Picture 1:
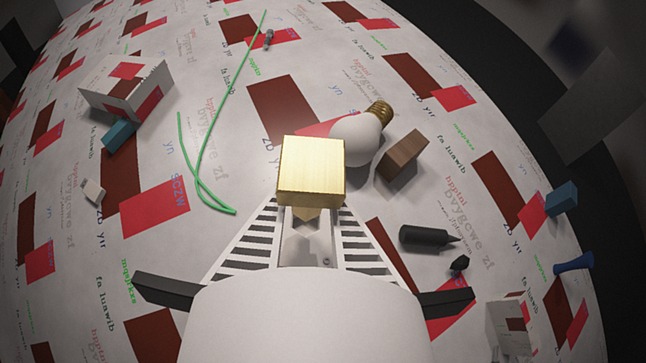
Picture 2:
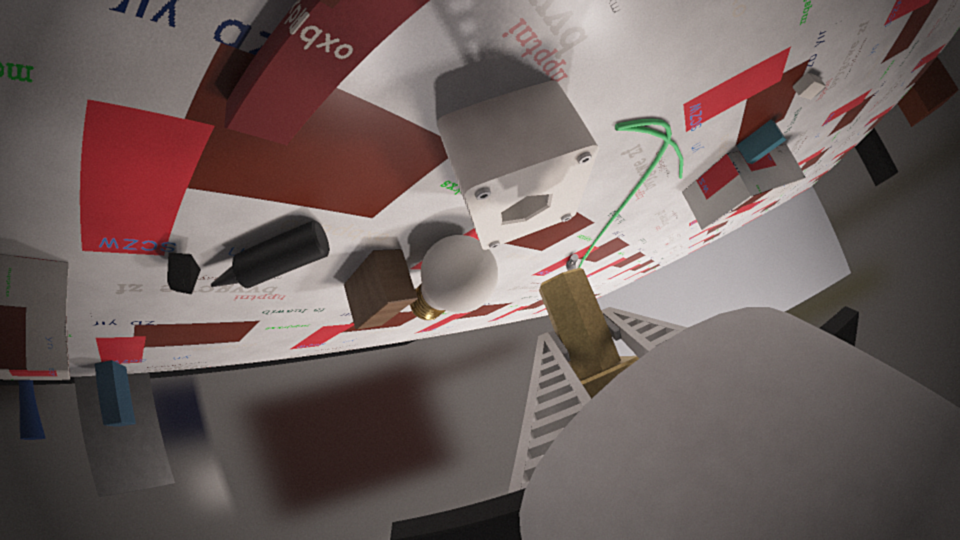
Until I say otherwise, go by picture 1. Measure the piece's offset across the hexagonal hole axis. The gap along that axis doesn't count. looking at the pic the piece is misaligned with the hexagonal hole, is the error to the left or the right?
to the left
